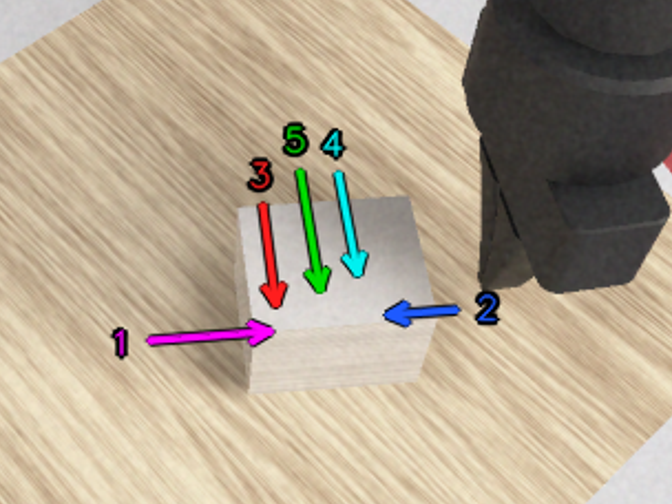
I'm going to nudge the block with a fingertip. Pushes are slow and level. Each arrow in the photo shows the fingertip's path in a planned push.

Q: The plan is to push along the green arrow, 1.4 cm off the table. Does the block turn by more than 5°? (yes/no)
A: no
